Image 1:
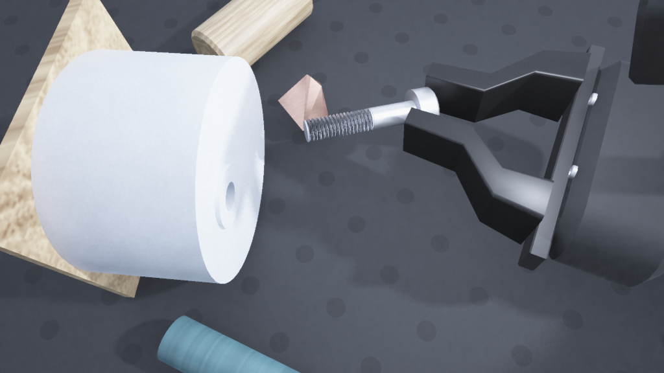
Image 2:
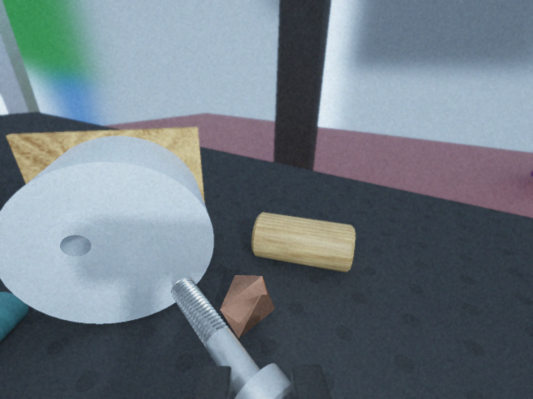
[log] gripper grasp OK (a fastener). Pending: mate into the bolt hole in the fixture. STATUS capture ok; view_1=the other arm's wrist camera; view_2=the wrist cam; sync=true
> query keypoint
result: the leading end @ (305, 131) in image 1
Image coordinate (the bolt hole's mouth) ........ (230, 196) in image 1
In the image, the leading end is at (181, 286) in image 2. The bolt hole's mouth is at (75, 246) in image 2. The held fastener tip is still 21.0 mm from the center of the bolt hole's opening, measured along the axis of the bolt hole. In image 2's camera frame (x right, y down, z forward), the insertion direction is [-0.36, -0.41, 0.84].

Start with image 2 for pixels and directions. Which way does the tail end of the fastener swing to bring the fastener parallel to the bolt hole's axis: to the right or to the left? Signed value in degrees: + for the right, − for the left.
-21

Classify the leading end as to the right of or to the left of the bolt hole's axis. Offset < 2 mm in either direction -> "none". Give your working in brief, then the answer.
Leading end at (181, 286), bolt hole at (75, 246)
Gap along the axis ≈ 21.0 mm
Pushed straight in, it lands at (178, 256)
Its miss has a component of 102.8 px to the right
Scale that way ≈ 2.48 px/mm
Offset = 102.8 / 2.48 = 41.5 mm
=> Right

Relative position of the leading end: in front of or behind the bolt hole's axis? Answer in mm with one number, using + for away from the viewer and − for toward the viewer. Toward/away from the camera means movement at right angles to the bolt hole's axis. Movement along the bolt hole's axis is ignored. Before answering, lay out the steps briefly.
Image 2: leading end at (181, 286), bolt hole at (75, 246)
Image 1: leading end at (305, 131), bolt hole at (230, 196)
Let g be the gap along the axis, d the offset away from image 2's camera, and s the offset to the right in image 2
s ≈ 41.4 mm
In image 2 it looks 5.9 mm out along the axis: 0.58 g + 0.79 d - 0.22 s = 5.9
In image 1 it looks 28.5 mm out along the axis: 0.96 g + 0.23 d + 0.18 s = 28.5
Solving: g = 21.1 mm, d = 3.5 mm
=> 3.5

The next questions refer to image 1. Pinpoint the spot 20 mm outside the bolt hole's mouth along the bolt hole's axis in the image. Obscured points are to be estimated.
(286, 200)

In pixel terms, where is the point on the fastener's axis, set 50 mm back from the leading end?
(415, 110)

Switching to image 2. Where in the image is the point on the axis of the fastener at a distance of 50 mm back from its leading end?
(256, 393)

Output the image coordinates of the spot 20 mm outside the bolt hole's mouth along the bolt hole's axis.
(60, 278)

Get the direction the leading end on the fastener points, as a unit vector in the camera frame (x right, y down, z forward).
[-0.66, -0.43, 0.62]

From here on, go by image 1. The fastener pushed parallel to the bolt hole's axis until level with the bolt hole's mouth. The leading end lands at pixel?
(256, 127)
